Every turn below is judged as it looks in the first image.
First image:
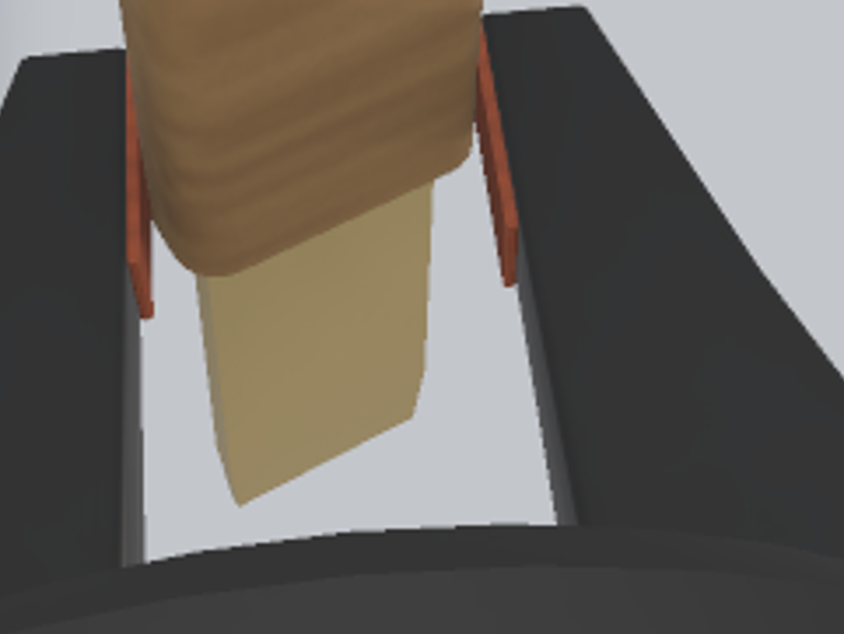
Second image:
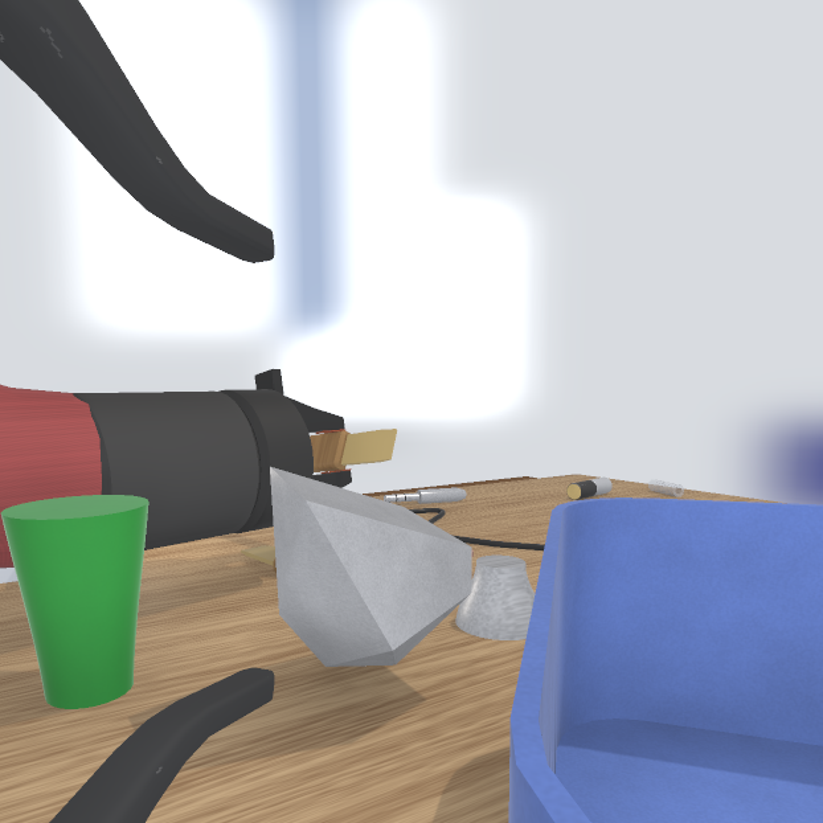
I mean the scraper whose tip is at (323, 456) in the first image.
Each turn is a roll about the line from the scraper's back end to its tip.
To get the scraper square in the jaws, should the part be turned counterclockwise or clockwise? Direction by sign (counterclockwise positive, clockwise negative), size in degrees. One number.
-25.0
